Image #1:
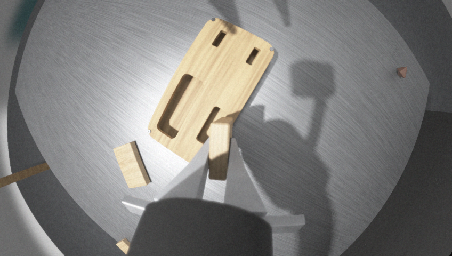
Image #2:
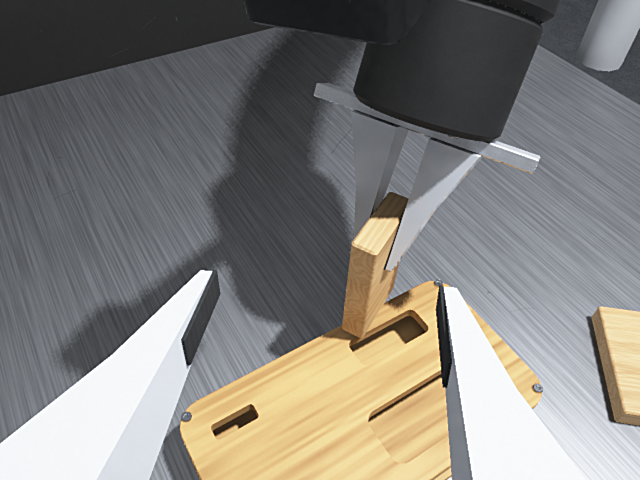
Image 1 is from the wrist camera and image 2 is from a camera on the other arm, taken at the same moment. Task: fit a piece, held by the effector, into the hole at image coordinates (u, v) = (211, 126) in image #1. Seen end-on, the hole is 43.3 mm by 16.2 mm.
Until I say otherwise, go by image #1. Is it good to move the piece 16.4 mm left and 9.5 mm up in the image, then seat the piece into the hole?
No. Twist the piece 28° clockwise, as seen from its rear end. Then make that move, and slide it straight in.
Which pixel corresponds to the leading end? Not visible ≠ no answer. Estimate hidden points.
(226, 135)
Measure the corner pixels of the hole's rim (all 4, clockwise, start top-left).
(214, 105), (227, 112), (207, 147), (195, 139)
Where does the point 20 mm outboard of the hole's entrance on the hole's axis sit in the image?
(207, 128)
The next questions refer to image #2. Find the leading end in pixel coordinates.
(368, 307)
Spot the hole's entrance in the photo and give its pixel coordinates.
(389, 336)
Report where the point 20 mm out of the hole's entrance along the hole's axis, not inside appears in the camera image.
(394, 314)
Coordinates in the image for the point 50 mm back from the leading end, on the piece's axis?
(379, 246)
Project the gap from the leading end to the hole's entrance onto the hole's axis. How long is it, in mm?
2.7 mm
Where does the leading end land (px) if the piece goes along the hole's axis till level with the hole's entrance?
(367, 310)
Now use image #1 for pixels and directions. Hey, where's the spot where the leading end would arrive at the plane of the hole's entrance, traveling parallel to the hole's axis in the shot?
(226, 135)
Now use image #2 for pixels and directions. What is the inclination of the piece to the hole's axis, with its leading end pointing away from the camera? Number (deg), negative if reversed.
0
